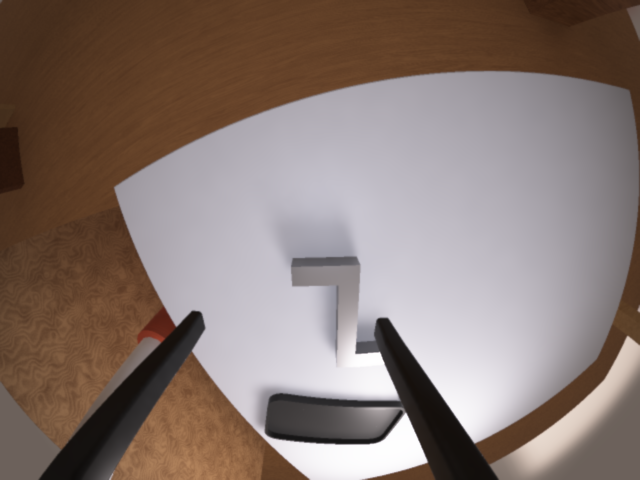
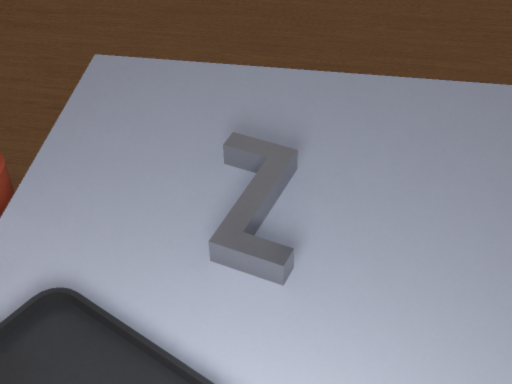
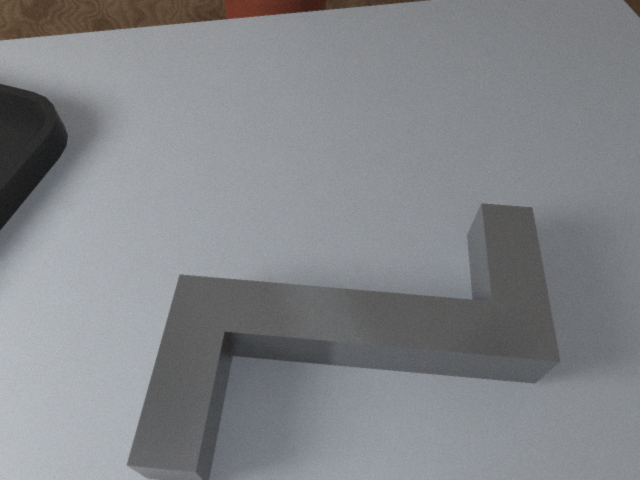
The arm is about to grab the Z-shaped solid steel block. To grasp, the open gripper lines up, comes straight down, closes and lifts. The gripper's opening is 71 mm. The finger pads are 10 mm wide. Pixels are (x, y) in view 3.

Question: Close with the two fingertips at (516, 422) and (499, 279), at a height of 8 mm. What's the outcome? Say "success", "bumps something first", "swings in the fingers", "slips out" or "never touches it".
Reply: bumps something first
